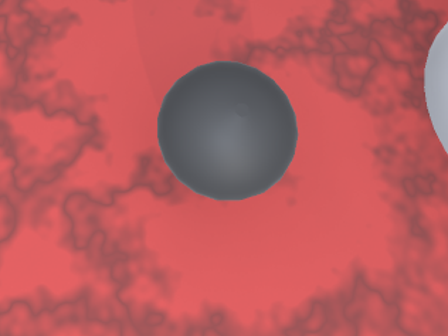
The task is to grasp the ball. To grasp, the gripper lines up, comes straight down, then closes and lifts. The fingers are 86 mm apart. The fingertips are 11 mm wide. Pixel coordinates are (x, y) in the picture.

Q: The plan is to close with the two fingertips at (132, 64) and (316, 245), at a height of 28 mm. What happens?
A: It's held firmly, and lifts cleanly.
